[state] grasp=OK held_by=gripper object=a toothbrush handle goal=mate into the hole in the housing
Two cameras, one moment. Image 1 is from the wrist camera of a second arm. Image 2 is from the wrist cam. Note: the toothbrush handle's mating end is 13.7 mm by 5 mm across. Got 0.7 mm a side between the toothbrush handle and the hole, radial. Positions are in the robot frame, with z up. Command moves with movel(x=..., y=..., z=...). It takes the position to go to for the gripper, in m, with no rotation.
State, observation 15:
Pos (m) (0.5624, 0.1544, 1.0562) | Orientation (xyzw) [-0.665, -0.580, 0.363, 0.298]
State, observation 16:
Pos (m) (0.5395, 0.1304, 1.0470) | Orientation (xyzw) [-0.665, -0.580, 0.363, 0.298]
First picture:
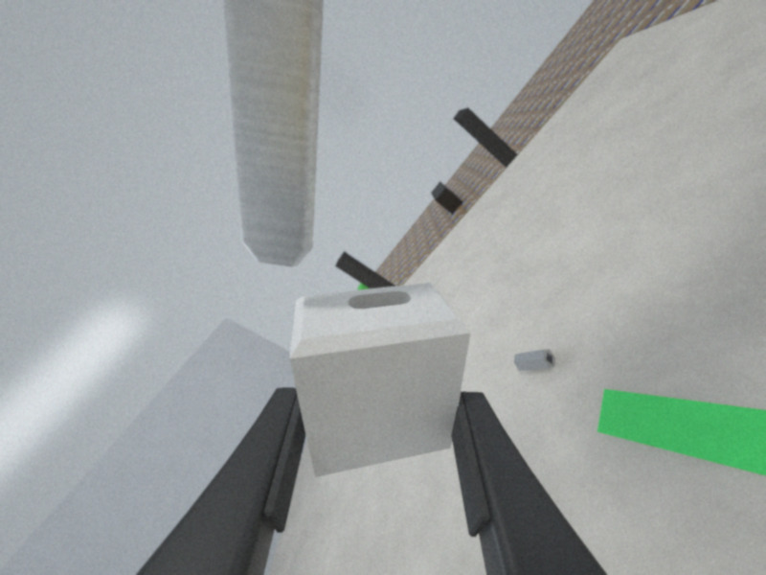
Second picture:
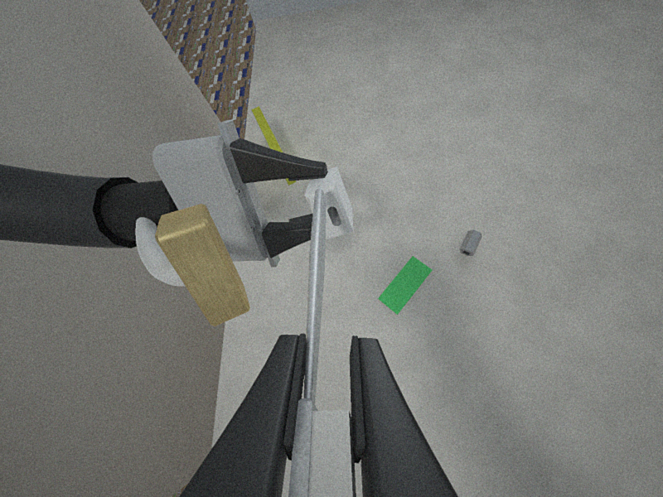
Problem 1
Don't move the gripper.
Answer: movel(x=0.5395, y=0.1304, z=1.0470)

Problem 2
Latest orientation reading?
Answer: [-0.665, -0.580, 0.363, 0.298]

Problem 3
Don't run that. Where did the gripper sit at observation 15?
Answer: (0.5624, 0.1544, 1.0562)
